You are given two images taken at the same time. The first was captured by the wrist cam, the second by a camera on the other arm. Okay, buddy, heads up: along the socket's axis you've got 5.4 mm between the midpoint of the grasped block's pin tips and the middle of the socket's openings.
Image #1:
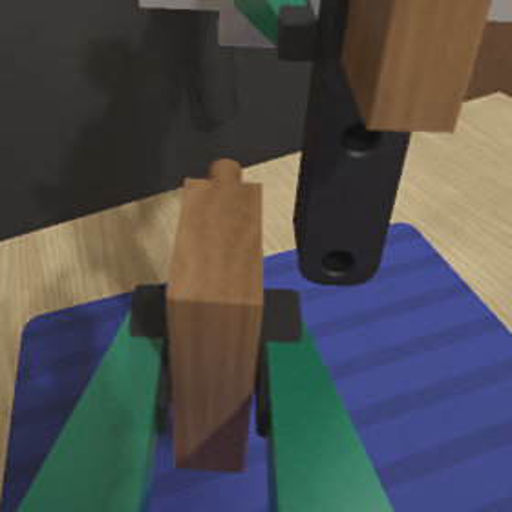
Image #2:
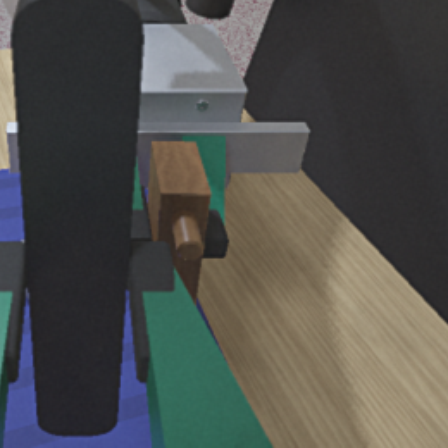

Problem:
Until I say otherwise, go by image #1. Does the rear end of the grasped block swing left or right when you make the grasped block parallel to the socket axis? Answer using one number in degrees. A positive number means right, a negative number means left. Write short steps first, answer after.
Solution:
Leading end at [223, 231]
30 mm back along its center line: [213, 360]
If it were straight, that would be at [219, 354]
The difference has a component of 7.2 px left
At about 5.38 px/mm, that's 7.2 / 5.38 = 1.3 mm
Its rear end leans asin(1.3 / 30) = 2° that way, so its leading end points right
Answer: 2
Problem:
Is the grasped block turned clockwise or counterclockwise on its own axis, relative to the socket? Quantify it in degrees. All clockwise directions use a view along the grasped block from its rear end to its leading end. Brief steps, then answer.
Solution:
Across its leading end, its midline runs from [208, 230] to [237, 232]
Matched to the socket, that would run from [208, 230] to [237, 232]
So it's rolled about 0°
Answer: 0°
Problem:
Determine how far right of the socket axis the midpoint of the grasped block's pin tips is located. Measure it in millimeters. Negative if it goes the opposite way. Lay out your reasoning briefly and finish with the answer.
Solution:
Leading end at [223, 231], socket at [348, 206]
Gap along the axis ≈ 5.4 mm
Pushed straight in, it lands at [223, 214]
Its miss has a component of 125.1 px left
Scale that way ≈ 4.16 px/mm
Offset = 125.1 / 4.16 = 30.1 mm
Answer: -30.1
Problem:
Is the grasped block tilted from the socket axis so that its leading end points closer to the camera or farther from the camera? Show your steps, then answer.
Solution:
If it were straight, the grasped block would be seen about 46° from end-on
It's seen about 50° from end-on
Its rear end leans 50 - 46 = 4° farther from the camera, so its leading end points closer to the camera
Answer: Closer
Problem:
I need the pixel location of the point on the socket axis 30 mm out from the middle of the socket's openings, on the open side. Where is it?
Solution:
[378, 318]
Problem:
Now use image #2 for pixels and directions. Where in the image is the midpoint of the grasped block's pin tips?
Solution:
[184, 303]
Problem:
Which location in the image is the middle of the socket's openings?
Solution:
[79, 312]
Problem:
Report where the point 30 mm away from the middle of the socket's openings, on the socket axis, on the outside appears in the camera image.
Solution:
[78, 222]
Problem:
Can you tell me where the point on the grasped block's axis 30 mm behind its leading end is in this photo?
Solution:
[169, 222]
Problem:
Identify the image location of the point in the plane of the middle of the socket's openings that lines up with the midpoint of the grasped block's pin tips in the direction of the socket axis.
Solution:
[188, 321]
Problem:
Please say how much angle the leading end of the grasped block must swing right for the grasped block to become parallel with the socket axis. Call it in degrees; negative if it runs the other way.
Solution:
1
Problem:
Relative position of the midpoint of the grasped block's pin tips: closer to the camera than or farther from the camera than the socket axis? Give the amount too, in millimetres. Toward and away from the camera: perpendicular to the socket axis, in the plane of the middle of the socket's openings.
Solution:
Farther, 7.7 mm
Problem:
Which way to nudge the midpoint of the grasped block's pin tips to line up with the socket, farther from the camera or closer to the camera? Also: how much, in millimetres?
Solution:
Closer, 7.7 mm
